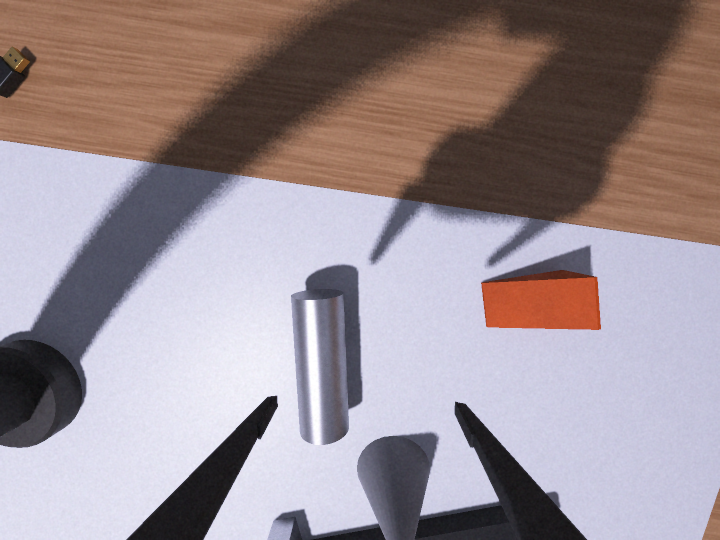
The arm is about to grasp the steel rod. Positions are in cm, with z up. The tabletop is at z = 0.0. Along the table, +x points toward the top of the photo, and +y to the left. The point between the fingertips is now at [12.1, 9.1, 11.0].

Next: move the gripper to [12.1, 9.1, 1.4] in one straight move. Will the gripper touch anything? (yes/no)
yes
